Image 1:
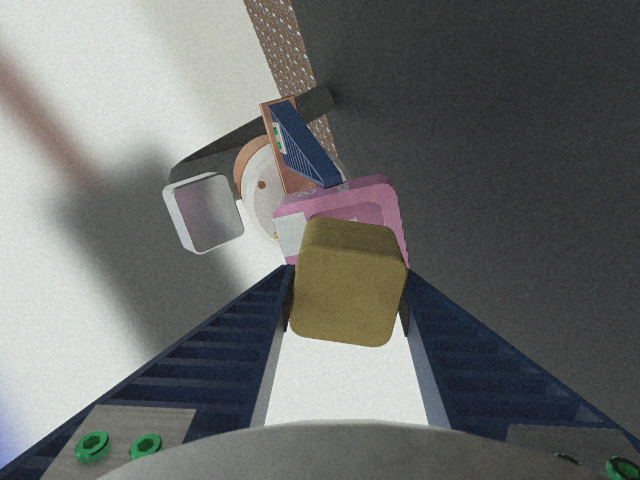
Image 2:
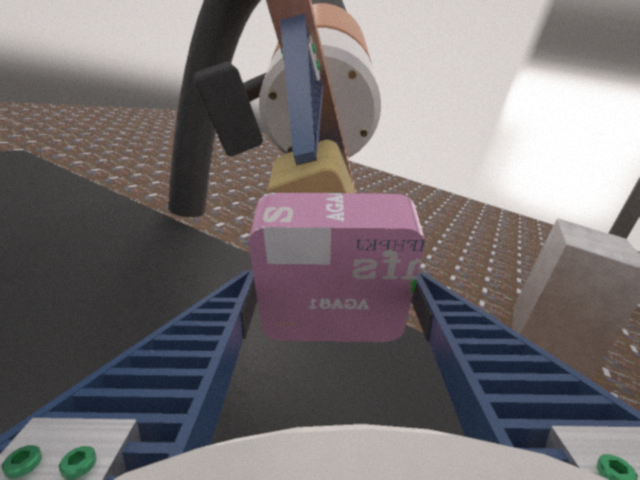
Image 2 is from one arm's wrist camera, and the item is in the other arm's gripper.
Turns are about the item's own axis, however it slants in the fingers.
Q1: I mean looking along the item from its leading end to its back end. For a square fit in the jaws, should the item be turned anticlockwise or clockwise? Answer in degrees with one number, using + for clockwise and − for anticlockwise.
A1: 7
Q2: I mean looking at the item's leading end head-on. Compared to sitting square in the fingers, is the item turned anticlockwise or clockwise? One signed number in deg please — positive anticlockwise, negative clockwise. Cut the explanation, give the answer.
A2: 7
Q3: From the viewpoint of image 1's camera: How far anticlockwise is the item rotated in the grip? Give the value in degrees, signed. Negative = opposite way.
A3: -7
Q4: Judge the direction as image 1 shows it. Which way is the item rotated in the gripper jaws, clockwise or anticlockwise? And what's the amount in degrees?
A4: Clockwise, 7 degrees
